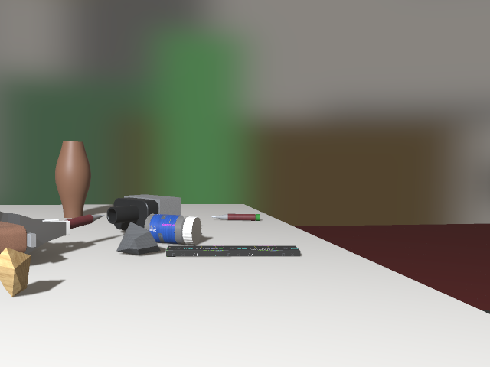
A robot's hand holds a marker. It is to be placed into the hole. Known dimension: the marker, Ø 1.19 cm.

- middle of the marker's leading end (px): (104, 215)
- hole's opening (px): (111, 215)
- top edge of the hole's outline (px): (111, 208)
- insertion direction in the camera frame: [0.62, -0.03, 0.79]
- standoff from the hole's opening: 12.0 mm
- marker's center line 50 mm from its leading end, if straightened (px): (70, 218)
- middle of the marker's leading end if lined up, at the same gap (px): (104, 216)
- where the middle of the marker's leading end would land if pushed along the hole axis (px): (111, 214)
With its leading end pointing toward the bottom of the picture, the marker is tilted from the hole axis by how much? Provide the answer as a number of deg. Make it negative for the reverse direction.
-6
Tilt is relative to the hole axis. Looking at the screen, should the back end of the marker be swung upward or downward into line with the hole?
upward
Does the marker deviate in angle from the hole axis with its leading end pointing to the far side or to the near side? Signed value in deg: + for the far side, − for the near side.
+15
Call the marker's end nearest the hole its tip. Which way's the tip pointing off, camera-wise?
Away from the camera.
